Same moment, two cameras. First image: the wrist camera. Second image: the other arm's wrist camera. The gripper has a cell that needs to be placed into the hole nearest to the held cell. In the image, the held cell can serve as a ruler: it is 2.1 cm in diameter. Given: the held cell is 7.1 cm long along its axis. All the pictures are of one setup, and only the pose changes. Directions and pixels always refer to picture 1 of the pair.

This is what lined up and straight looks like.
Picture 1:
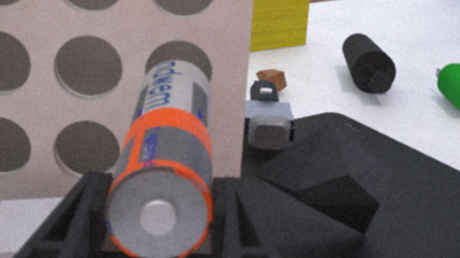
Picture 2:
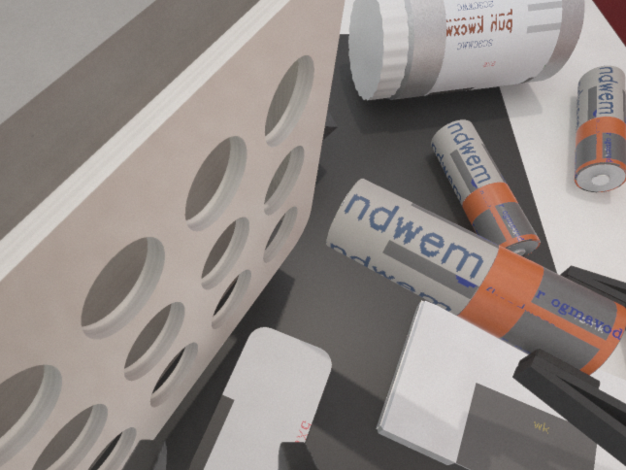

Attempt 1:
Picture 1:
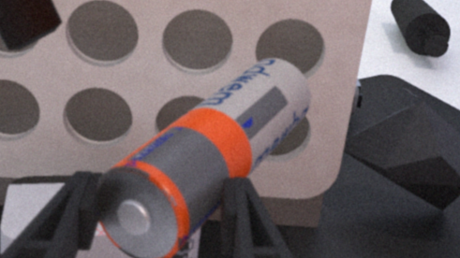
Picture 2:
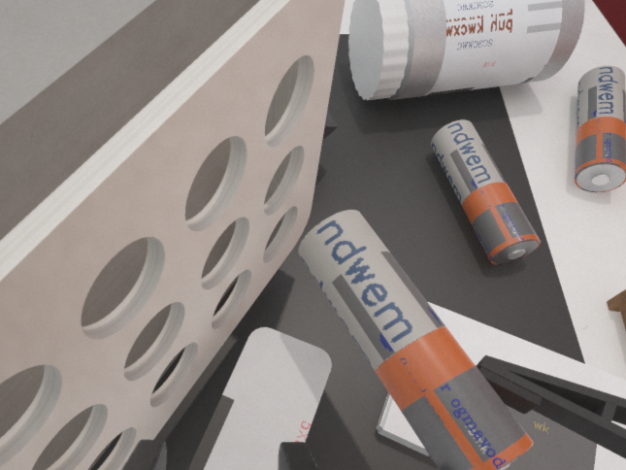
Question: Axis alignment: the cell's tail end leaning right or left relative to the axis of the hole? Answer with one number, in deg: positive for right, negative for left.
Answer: -27
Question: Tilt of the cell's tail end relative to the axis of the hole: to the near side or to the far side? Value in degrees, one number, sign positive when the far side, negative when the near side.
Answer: -11
